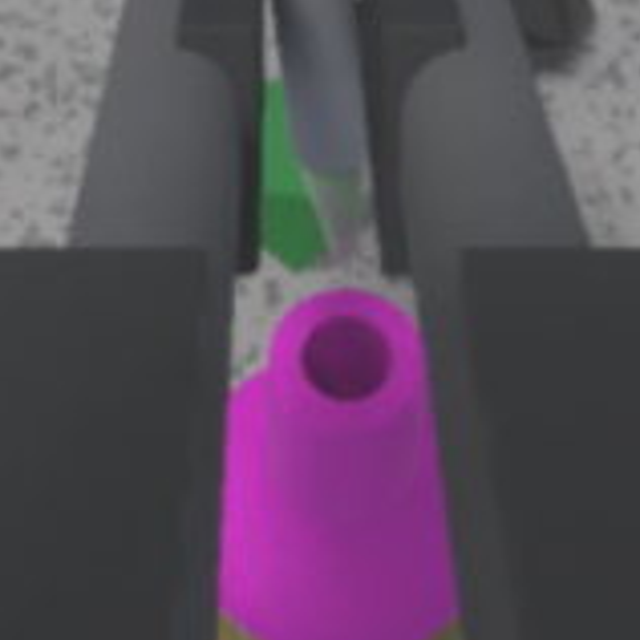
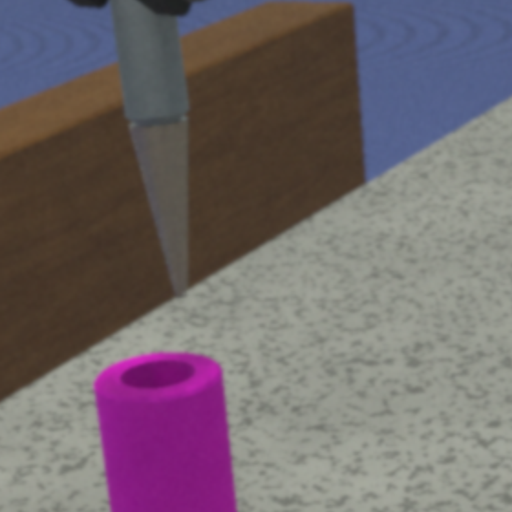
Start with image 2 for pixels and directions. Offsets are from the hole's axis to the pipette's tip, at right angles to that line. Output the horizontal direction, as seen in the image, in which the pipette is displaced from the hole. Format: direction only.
right
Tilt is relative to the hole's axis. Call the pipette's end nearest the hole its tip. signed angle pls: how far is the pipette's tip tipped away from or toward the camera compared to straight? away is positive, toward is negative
-5°
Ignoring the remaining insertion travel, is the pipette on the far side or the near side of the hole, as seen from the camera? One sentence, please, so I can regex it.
It is on the far side.
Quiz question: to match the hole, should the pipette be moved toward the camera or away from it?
Toward it
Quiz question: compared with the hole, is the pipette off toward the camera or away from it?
Away from it
